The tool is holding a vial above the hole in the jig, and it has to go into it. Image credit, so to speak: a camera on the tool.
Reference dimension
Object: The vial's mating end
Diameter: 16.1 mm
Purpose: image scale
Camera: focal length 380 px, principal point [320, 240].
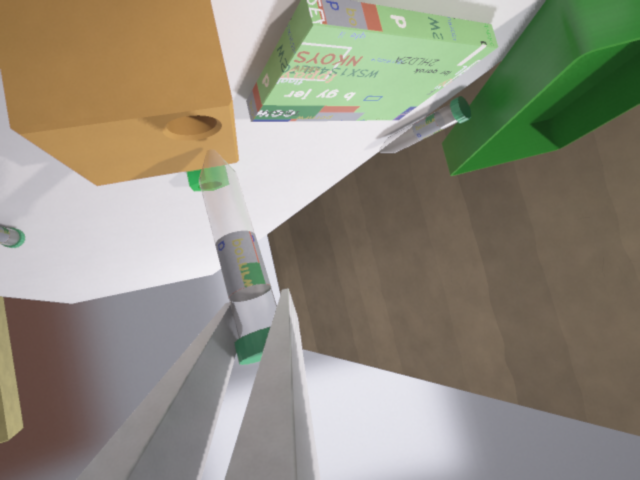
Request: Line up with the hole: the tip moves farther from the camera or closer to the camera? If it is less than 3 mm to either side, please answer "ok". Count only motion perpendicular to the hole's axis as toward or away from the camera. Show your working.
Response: Tip at [211, 152], hole at [193, 128]
Gap along the axis ≈ 4.5 mm
Pushed straight in, it lands at [208, 142]
Its miss has a component of 15.9 px farther from the camera
Scale that way ≈ 0.99 px/mm
Offset = 15.9 / 0.99 = 16.1 mm
So: Closer
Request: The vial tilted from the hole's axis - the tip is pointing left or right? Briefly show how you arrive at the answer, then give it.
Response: Tip at [211, 152]
50 mm back along its center line: [239, 253]
If it were straight, that would be at [234, 263]
The difference has a component of 5.7 px right
At about 2.52 px/mm, that's 5.7 / 2.52 = 2.3 mm
Its rear end leans asin(2.3 / 50) = 3° that way, so its tip points left
So: Left
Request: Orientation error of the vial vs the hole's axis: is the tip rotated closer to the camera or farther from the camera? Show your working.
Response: If it were straight, the vial would be seen about 69° from end-on
It's seen about 51° from end-on
Its rear end leans 69 - 51 = 18° closer to the camera, so its tip points farther from the camera
So: Farther
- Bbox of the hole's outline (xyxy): [167, 117, 217, 139]
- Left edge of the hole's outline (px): [167, 131]
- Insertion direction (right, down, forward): [-0.23, -0.97, 0.09]
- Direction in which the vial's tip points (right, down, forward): [-0.33, -0.87, 0.37]
